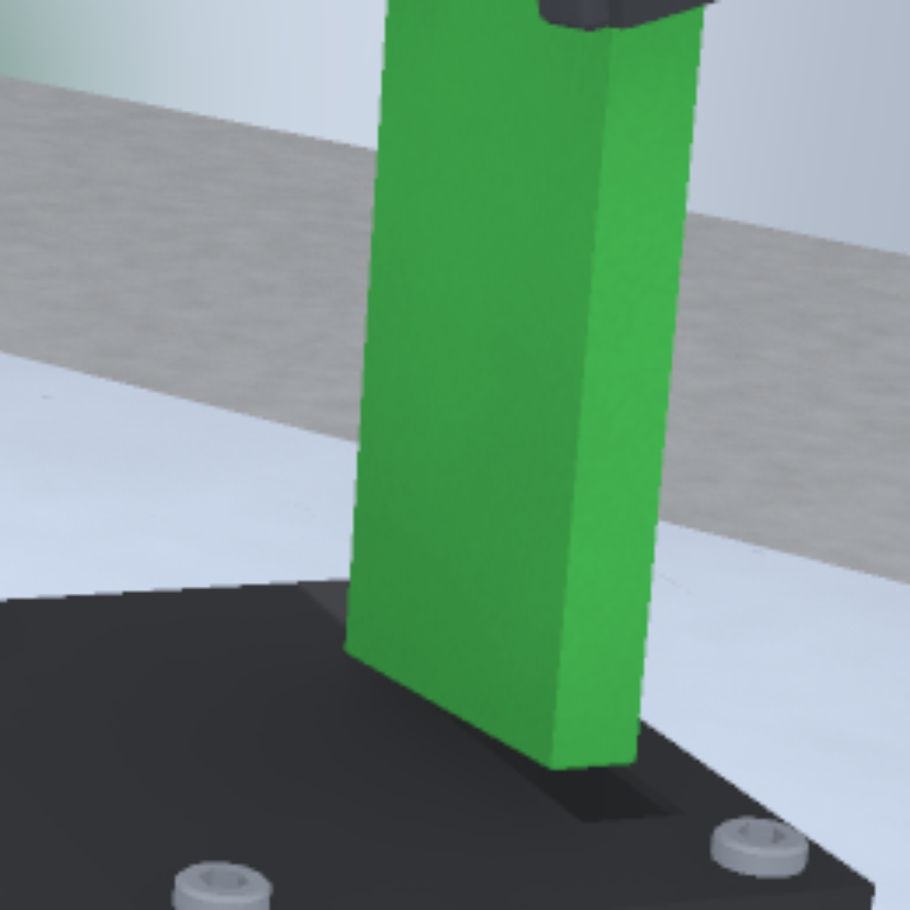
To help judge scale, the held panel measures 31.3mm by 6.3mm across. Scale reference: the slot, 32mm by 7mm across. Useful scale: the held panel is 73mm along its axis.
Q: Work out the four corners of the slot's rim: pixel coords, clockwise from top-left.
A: (381, 660), (464, 654), (677, 812), (586, 819)

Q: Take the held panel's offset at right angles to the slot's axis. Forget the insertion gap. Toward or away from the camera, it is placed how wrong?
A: Too much toward the camera

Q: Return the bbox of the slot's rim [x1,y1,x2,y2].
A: [381, 654, 677, 819]

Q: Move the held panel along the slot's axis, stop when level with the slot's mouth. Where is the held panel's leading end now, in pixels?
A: (477, 745)

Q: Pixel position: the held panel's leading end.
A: (482, 706)

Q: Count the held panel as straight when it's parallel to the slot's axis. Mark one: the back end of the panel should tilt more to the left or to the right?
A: right

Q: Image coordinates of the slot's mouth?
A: (521, 732)

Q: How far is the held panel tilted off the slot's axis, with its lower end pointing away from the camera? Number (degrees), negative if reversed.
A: -4

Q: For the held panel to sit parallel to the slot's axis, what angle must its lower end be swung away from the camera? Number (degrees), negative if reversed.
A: 4

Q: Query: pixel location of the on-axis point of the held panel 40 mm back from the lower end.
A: (526, 133)
